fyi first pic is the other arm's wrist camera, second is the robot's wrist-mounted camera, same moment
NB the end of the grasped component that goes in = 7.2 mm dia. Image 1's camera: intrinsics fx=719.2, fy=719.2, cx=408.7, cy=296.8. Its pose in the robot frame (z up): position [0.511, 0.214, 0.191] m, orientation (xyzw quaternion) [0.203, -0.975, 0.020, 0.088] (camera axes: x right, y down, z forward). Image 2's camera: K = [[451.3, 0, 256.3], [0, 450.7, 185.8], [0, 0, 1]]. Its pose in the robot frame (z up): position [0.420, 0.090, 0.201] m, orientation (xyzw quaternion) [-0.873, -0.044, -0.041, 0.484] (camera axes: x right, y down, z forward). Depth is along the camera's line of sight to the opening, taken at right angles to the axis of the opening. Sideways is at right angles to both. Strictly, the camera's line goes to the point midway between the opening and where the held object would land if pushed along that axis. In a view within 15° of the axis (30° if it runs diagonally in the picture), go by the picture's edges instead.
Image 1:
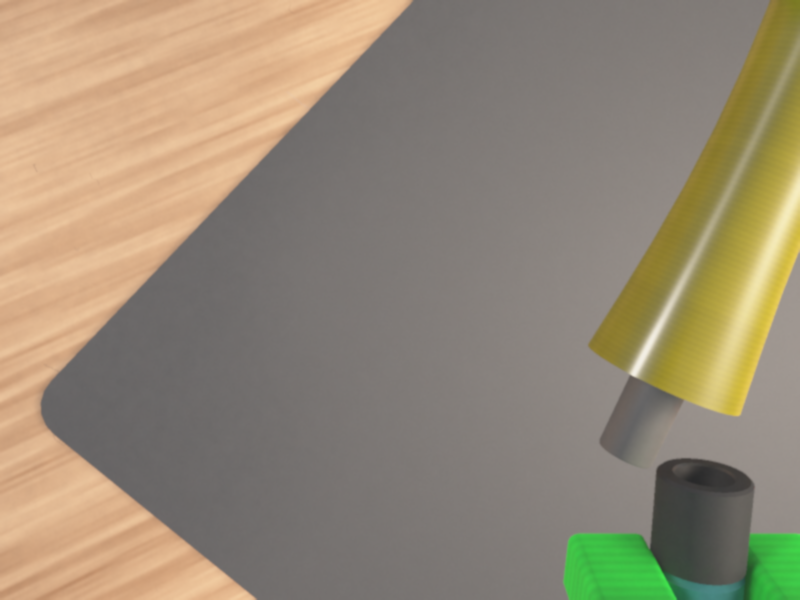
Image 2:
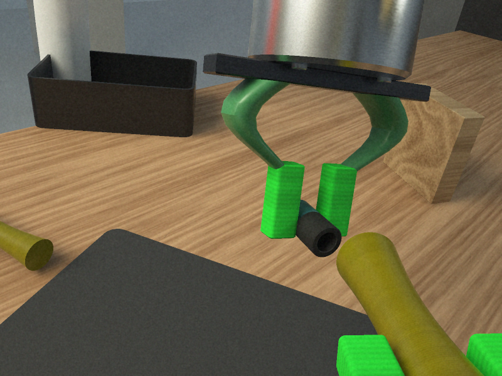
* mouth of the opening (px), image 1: (704, 474)
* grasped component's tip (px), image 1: (624, 454)
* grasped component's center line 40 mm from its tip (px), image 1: (763, 165)
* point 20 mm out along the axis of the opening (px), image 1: (718, 326)
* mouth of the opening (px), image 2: (327, 242)
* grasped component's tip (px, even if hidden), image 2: (358, 244)
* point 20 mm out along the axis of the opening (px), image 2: (360, 274)
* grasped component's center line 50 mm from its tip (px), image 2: (410, 335)
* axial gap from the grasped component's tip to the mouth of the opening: 3 mm
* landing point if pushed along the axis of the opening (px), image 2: (353, 240)
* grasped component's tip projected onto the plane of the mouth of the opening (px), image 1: (622, 474)
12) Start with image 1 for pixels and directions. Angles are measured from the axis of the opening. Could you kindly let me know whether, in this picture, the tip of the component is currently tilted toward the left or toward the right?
The tip is tilted toward the left.
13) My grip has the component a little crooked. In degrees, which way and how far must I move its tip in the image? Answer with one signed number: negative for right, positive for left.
-20°
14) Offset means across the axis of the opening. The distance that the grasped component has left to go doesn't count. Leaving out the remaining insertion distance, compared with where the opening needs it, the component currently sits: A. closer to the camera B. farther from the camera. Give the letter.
A
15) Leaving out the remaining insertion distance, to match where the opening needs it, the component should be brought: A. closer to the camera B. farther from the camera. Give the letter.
B
